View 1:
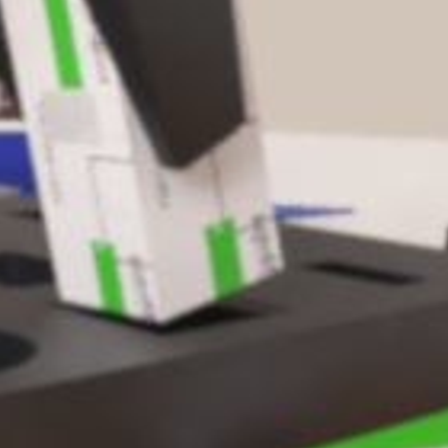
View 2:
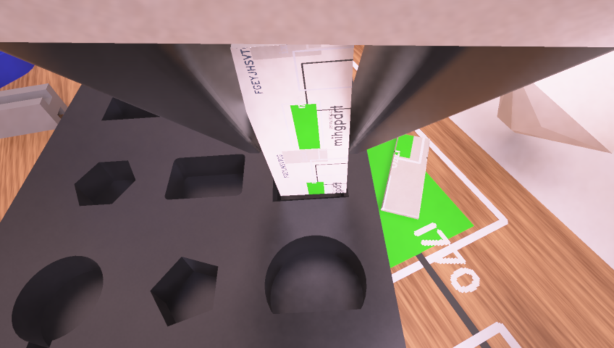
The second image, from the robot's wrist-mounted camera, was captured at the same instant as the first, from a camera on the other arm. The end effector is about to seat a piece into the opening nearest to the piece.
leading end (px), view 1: (171, 284)
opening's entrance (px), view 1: (170, 306)
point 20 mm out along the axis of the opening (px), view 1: (171, 201)
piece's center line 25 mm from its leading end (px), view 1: (148, 154)
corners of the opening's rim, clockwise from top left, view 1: (54, 304), (176, 284), (285, 309), (162, 333)
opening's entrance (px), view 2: (309, 169)
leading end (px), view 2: (312, 165)
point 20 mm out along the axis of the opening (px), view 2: (306, 141)
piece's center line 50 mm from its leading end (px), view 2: (302, 97)
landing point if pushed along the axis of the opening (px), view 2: (312, 171)
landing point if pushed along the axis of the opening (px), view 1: (171, 309)
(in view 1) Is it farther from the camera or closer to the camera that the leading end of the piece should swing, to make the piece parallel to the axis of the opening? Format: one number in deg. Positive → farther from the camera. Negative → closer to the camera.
-6
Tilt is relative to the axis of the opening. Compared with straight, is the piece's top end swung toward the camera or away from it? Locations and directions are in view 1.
The top end is swung toward the camera.
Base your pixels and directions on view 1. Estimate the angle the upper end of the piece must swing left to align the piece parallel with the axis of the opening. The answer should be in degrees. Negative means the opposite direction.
-10
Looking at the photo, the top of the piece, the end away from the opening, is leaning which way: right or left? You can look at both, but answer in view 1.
left
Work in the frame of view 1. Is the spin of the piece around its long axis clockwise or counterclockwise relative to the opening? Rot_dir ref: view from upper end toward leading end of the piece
clockwise
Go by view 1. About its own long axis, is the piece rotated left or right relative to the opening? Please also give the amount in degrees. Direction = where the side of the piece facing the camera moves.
left, 2°
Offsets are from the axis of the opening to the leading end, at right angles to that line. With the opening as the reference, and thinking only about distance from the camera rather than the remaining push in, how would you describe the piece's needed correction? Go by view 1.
Further from the camera
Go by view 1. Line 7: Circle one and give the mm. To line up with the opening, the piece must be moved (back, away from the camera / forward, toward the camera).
Back, away from the camera, 2.2 mm
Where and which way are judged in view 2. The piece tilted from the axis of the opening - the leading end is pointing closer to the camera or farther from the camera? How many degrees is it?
farther, 12°
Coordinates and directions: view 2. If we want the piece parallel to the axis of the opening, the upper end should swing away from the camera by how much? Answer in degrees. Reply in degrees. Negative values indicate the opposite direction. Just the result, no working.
+12
